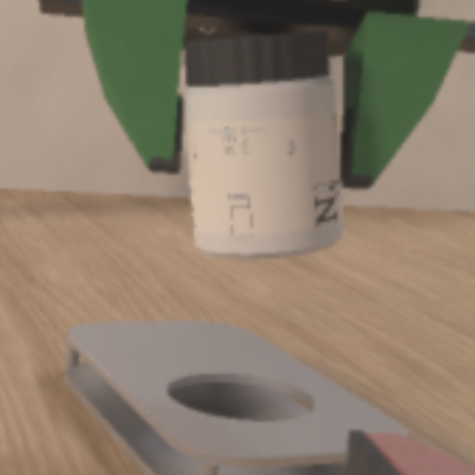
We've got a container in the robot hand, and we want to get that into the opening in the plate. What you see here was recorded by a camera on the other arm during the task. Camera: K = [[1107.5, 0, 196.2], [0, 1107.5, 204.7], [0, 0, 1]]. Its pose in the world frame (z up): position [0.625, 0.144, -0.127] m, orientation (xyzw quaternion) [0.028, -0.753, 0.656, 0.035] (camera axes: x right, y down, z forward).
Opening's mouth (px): (241, 395)
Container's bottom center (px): (269, 245)
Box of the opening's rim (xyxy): [166, 373, 315, 421]
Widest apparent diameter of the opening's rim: 149 px
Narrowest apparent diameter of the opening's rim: 45 px
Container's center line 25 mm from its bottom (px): (263, 157)
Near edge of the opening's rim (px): (238, 419)
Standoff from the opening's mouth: 45.8 mm
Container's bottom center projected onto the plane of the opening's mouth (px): (253, 401)
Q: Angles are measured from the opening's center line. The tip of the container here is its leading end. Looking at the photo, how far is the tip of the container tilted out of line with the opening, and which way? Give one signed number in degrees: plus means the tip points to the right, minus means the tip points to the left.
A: 10°
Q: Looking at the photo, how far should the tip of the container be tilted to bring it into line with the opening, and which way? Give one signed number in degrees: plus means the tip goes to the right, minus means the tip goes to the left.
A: -10°
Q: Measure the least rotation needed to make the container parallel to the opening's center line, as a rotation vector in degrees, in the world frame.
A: [1, -10, 0]
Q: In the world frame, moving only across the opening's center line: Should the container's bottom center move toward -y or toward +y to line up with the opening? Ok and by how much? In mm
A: Can't tell exactly from this view: probably between 10.0 mm -y and 2.0 mm +y. A closer look or another angle would help.
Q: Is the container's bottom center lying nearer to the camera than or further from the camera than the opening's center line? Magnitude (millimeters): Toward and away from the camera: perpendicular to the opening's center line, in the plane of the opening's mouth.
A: Can't tell exactly from this view: probably between 11.0 mm nearer and 1.0 mm further. I'd look again from closer, or from another side.
